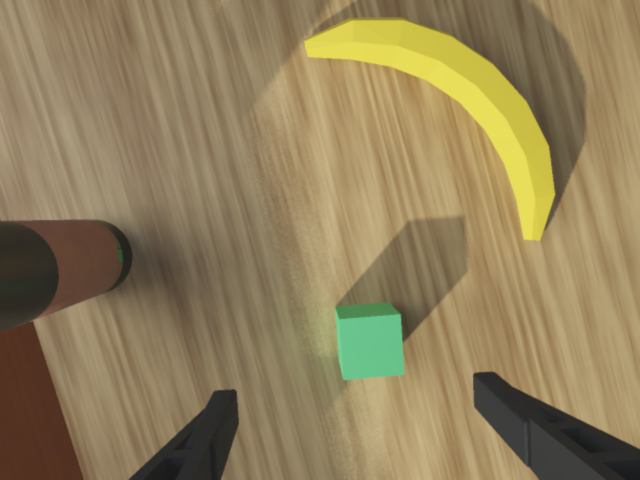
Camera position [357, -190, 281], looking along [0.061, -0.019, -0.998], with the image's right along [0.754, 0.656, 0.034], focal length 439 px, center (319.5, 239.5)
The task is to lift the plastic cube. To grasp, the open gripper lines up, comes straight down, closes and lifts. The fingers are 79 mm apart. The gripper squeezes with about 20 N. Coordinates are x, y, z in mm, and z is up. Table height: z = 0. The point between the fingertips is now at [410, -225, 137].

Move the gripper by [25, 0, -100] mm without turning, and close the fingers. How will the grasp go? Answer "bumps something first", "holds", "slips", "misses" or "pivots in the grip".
misses

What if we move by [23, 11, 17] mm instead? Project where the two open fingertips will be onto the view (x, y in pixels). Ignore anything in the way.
[312, 452] and [573, 432]

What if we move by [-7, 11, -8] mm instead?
[247, 360] and [471, 345]

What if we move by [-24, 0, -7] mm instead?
[187, 353] and [414, 338]

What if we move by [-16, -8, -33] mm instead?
[208, 361] and [402, 348]

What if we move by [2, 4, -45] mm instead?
[263, 356] and [443, 344]

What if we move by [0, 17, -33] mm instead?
[277, 340] and [469, 327]

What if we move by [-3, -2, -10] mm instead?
[233, 392] and [452, 377]

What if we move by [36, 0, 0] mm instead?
[320, 474] and [550, 457]
